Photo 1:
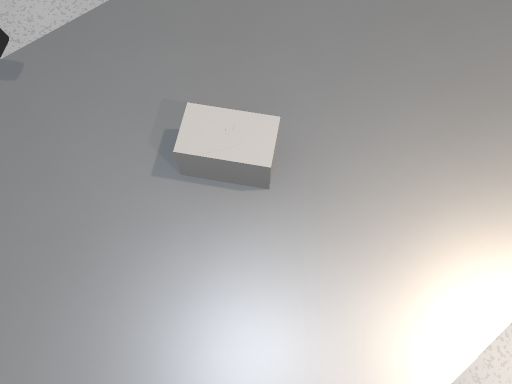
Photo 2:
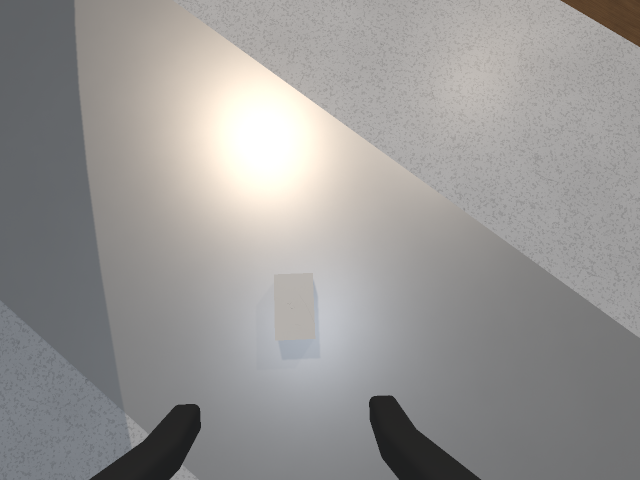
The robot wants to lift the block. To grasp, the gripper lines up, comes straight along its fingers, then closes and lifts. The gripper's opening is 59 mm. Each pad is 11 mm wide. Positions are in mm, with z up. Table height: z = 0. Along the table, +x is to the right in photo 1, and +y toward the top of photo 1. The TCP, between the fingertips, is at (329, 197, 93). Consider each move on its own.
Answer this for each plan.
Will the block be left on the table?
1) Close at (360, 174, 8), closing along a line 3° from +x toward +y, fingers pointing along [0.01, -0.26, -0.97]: Yes
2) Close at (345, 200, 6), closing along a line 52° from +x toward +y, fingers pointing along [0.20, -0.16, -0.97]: Yes
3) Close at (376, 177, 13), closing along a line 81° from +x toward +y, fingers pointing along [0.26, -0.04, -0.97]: No
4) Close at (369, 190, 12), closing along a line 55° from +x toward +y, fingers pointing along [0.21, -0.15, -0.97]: No
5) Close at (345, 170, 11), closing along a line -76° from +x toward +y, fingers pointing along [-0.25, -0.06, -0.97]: Yes
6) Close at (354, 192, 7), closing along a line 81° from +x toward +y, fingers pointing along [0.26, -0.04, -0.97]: No
